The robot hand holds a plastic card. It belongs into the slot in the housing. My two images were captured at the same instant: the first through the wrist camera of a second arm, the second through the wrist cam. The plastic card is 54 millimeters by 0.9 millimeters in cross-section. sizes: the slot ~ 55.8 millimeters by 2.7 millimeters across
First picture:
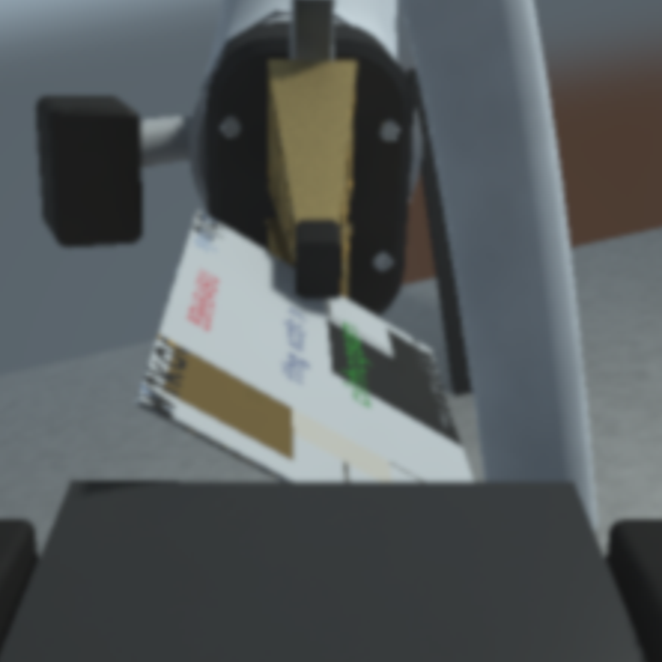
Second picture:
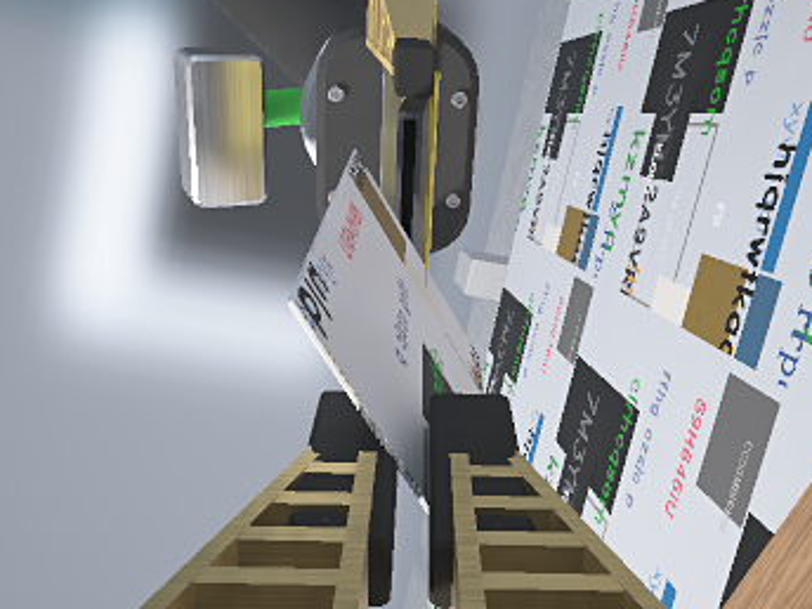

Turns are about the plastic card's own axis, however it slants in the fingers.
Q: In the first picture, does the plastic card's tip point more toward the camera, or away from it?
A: Toward

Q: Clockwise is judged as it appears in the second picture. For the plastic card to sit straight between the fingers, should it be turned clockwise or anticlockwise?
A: Clockwise

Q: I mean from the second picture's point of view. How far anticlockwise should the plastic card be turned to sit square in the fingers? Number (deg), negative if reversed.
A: -31
